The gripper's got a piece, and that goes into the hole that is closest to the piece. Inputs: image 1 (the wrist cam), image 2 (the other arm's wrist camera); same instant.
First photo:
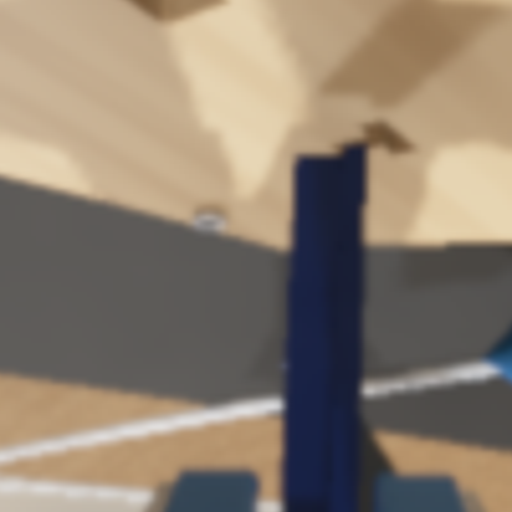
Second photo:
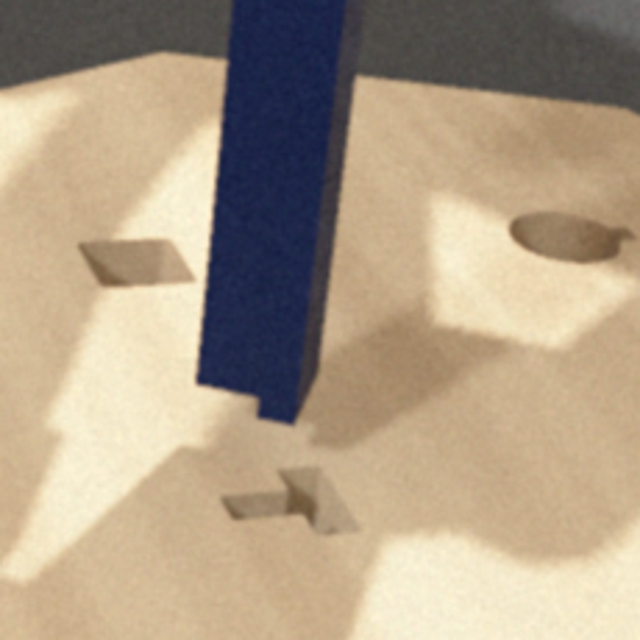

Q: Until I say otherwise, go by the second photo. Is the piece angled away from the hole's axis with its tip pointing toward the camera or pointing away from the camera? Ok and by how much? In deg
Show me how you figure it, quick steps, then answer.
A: Tip at (252, 388)
20 mm back along its center line: (281, 125)
If it were straight, that would be at (285, 125)
The difference has a component of 0.6 px toward the camera
At about 6.14 px/mm, that's 0.6 / 6.14 = 0.1 mm
Its back end leans asin(0.1 / 20) = 0° that way
=> 0°
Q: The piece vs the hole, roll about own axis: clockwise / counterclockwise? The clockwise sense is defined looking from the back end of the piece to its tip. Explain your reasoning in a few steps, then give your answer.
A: Across its tip, its midline runs from (198, 377) to (306, 399)
Matched to the hole, that would run from (199, 393) to (304, 384)
So it's rolled about 32° clockwise
=> Clockwise
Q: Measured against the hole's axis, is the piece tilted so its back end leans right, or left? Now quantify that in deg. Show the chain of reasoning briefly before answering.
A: Tip at (252, 388)
20 mm back along its center line: (281, 125)
If it were straight, that would be at (285, 125)
The difference has a component of 3.2 px left
At about 15.3 px/mm, that's 3.2 / 15.3 = 0.2 mm
Its back end leans asin(0.2 / 20) = 1° that way, so its tip points right
=> Left, 1°
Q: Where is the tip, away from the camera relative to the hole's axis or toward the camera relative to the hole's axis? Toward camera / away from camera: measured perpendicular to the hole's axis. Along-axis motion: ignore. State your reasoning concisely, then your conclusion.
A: The second photo: tip at (252, 388), hole at (283, 503)
The first photo: tip at (330, 159), hole at (368, 142)
Let g be the gap along the axis, d the offset away from the second photo's camera, and s the offset to the right in the second photo
s ≈ -3.1 mm
In the second photo it looks 7.5 mm out along the axis: 0.85 g + 0.53 d + 0.01 s = 7.5
In the first photo it looks 1.8 mm out along the axis: 0.89 g - 0.44 d - 0.06 s = 1.8
Solving: g = 4.9 mm, d = 6.3 mm
=> Away
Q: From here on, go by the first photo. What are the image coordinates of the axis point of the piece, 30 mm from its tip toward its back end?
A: (320, 435)
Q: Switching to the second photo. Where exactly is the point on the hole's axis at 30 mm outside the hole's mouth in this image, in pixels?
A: (338, 97)
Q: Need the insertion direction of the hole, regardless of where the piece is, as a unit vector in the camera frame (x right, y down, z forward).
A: [-0.08, 0.88, 0.47]
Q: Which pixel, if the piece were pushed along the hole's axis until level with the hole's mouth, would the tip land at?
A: (244, 449)
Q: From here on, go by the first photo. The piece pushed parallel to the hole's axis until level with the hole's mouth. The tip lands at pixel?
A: (331, 117)
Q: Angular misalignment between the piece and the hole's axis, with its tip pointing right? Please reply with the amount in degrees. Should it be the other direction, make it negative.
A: 1
